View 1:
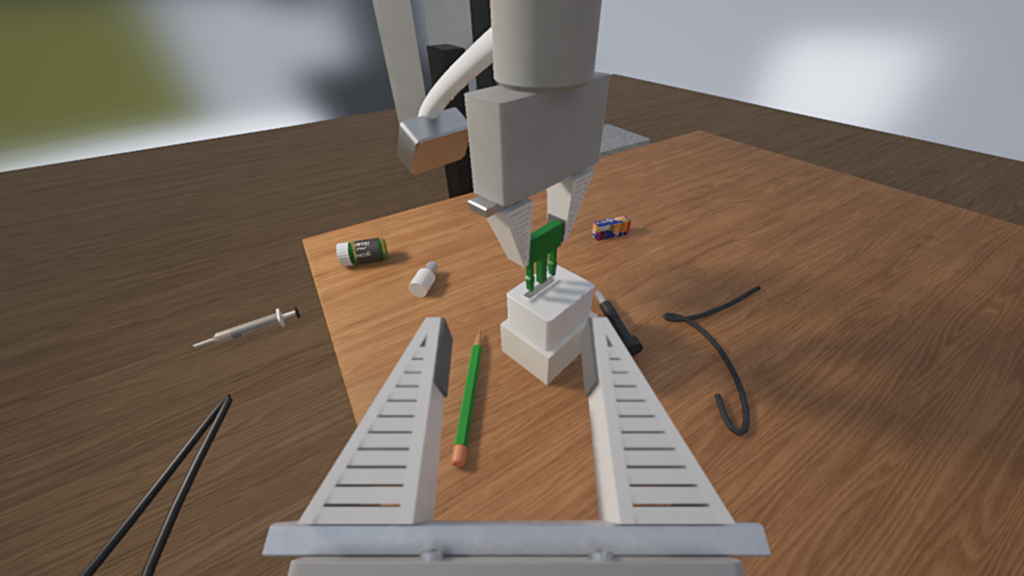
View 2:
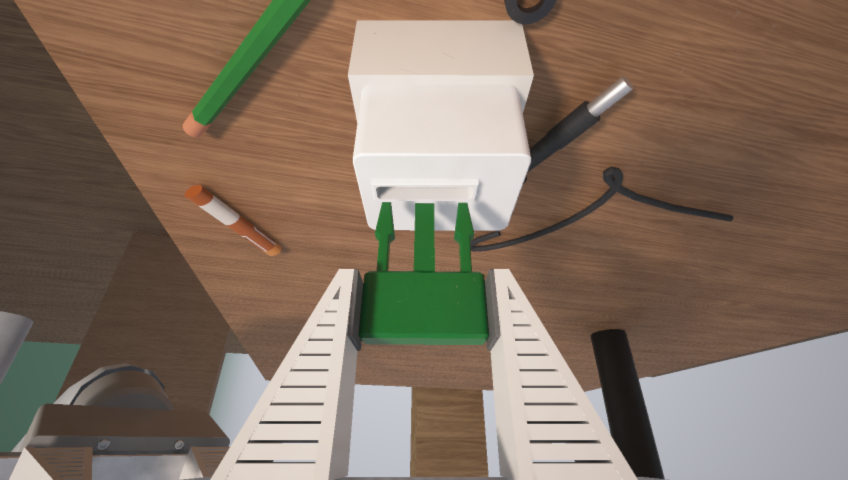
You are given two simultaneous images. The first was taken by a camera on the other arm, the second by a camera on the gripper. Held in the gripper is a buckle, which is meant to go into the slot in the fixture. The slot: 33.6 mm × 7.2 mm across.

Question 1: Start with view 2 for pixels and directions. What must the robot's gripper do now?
It's lined up and straight, so push it straight in.
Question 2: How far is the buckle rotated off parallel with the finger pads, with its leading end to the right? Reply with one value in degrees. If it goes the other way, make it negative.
0
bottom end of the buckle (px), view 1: (541, 281)
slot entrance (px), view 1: (540, 286)
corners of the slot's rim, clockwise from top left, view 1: (522, 295), (551, 275), (557, 278), (529, 299)
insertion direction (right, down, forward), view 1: [0.02, 0.76, 0.65]
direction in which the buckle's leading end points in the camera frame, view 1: [0.03, 0.76, 0.65]
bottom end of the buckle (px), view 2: (424, 207)
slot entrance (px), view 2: (424, 193)
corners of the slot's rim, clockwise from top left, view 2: (375, 186), (474, 186), (471, 199), (377, 199)
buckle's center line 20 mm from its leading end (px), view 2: (424, 258)
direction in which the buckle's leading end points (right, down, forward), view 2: [0.01, -0.86, 0.51]
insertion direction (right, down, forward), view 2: [0.00, -0.86, 0.50]
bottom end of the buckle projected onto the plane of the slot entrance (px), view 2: (424, 194)
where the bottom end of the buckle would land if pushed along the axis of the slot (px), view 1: (541, 287)
